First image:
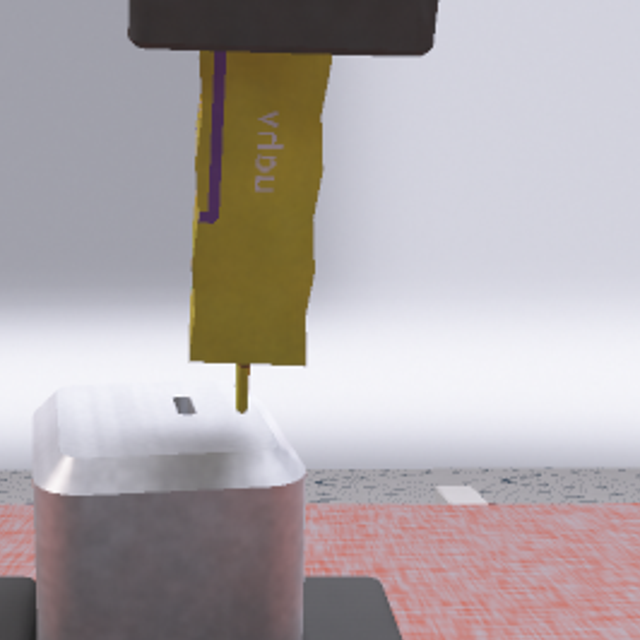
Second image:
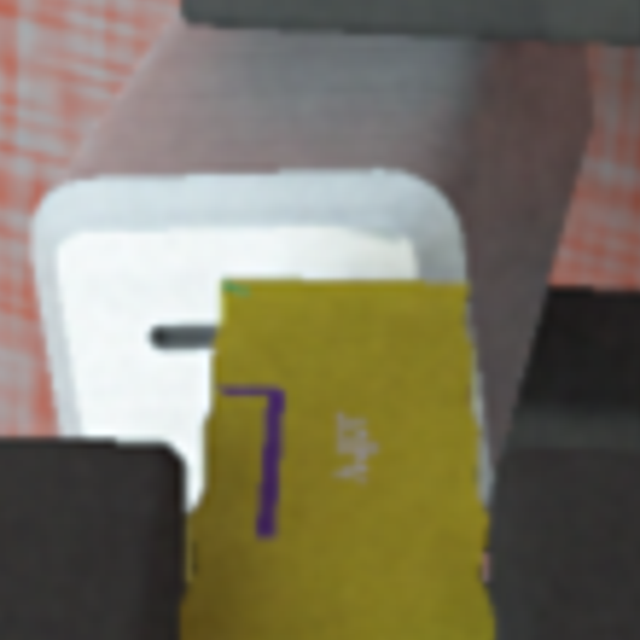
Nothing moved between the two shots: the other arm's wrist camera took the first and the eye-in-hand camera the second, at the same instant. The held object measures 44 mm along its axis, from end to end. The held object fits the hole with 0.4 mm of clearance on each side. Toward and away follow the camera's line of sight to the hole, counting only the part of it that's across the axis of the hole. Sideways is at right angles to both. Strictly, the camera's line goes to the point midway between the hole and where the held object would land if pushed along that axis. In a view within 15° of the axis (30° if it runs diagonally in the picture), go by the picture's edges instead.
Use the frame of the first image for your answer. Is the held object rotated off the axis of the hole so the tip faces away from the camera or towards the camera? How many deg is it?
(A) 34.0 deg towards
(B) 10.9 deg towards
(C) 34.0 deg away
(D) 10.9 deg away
D
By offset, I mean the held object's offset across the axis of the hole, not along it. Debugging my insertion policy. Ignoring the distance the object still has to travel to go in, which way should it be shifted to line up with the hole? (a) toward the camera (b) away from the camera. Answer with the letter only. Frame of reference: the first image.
b
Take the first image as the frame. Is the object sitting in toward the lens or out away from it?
in
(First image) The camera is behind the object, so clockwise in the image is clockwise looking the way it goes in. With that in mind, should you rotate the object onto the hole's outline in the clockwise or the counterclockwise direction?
Rotate it in the counterclockwise direction.
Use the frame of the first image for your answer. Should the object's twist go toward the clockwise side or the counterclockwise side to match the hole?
counterclockwise
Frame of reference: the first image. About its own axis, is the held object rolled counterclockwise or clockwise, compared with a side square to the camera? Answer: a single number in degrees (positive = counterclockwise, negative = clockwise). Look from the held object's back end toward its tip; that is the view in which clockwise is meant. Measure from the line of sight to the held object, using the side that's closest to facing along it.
3.2
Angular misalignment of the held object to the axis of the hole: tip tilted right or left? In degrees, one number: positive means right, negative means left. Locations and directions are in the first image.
-2.1
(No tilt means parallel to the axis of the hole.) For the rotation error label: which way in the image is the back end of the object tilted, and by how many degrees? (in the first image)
Right, 2.1°
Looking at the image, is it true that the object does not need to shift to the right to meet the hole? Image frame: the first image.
Yes
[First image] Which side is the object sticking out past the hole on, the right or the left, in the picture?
right
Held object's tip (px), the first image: (241,399)
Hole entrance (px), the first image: (184,404)
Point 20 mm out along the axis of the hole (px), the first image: (184,199)
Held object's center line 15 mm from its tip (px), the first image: (250,239)
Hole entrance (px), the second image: (197,338)
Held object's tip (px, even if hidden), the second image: (344,304)
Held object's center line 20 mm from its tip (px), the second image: (340,484)
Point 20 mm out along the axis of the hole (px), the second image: (101,520)
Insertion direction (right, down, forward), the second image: [0.20, -0.26, 0.95]
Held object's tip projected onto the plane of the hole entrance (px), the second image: (356,275)
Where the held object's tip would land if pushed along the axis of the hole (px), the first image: (240,437)
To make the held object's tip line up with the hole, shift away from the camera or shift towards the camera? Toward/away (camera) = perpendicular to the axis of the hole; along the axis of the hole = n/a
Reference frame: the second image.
Away
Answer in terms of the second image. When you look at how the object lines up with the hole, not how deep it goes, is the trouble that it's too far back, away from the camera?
No
